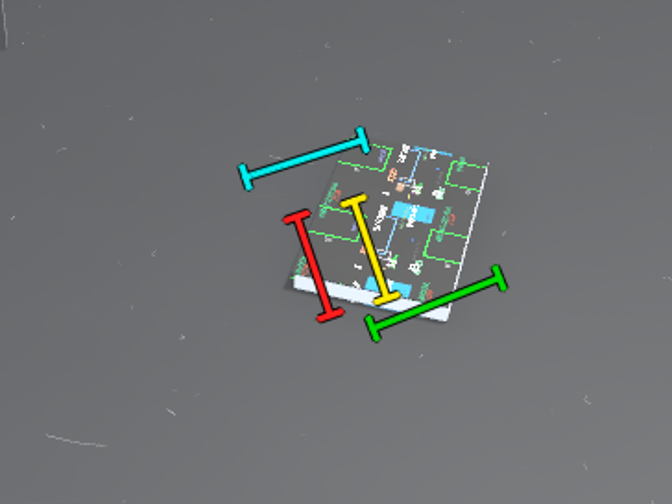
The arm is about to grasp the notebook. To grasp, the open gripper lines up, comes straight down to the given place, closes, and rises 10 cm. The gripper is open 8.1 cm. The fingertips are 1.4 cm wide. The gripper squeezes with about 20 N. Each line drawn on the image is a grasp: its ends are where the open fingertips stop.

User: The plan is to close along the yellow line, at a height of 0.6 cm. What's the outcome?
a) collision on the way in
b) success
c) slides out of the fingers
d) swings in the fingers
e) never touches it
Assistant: a
